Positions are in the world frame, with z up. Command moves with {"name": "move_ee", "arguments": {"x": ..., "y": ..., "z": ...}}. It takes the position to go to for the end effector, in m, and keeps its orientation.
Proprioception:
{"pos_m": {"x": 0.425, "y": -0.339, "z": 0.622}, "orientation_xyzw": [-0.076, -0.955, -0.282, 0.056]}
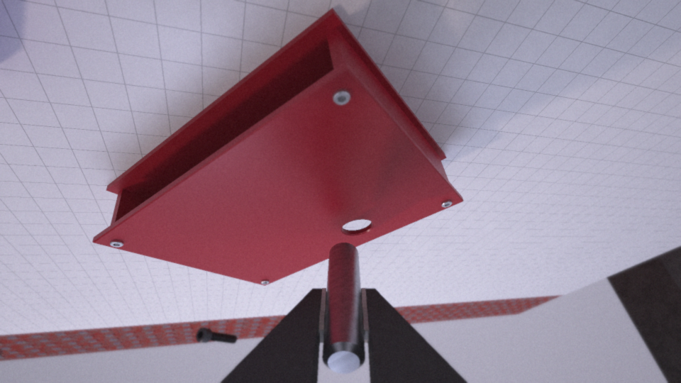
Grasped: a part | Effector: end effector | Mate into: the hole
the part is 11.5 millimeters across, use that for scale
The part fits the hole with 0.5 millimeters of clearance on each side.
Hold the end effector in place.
{"name": "move_ee", "arguments": {"x": 0.425, "y": -0.339, "z": 0.622}}
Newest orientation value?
[-0.076, -0.955, -0.282, 0.056]
